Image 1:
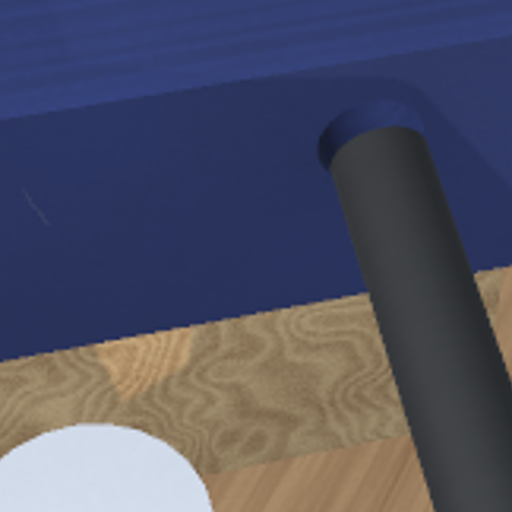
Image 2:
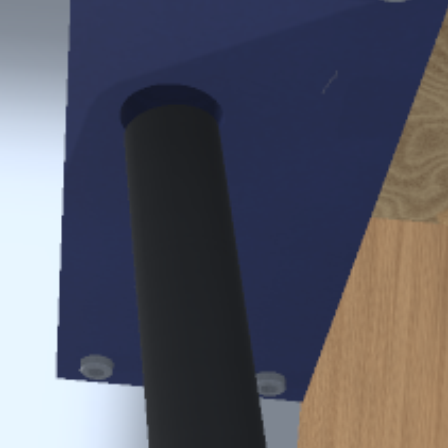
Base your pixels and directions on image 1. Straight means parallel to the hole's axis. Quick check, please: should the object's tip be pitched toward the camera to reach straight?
No
